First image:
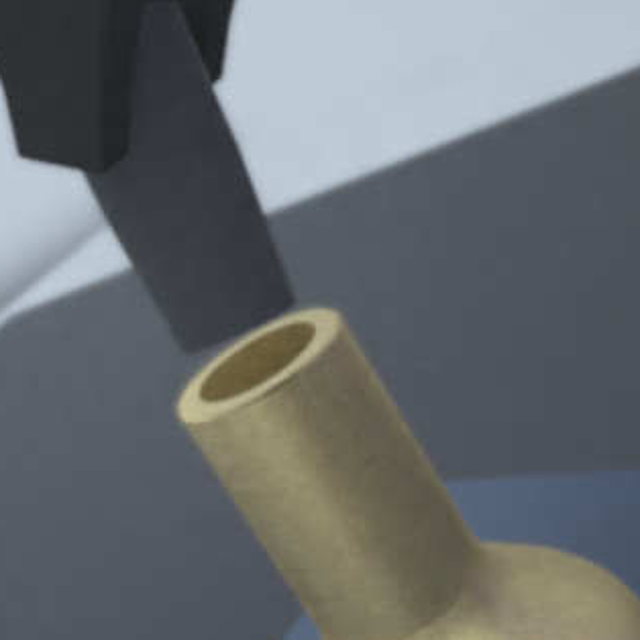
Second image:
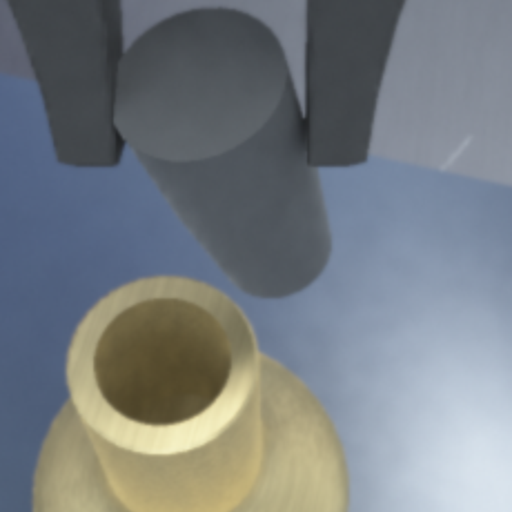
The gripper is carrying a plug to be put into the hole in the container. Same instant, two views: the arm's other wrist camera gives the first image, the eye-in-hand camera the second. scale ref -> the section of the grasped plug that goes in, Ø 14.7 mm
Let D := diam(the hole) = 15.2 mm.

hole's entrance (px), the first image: x=256, y=361
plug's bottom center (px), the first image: x=239, y=327
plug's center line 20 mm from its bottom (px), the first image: x=151, y=139
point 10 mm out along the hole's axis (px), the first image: x=210, y=287
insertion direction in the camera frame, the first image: [0.52, 0.83, 0.17]
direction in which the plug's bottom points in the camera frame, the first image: [0.42, 0.91, -0.01]
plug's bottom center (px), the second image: x=275, y=246
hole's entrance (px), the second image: x=162, y=360
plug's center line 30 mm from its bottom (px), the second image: x=199, y=87
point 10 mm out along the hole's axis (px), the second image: x=154, y=323
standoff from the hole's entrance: 8.7 mm
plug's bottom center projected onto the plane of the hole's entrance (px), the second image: x=275, y=282
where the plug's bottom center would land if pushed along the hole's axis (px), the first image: x=285, y=401

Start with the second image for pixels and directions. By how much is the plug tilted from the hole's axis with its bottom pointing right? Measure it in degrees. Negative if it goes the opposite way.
+12

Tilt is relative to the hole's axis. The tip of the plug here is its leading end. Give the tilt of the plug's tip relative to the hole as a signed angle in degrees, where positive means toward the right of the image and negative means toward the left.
+12°

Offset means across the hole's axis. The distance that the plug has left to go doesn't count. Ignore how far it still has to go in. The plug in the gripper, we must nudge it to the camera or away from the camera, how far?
To the camera, 8.0 mm.

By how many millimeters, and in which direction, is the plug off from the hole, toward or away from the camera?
8.0 mm away from the camera

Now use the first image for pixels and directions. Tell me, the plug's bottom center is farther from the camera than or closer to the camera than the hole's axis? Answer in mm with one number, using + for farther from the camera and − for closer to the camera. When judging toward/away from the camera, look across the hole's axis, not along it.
-15.7

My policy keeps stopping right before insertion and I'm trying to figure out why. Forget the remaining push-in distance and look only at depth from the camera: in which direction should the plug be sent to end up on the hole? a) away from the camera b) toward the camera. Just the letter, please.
a
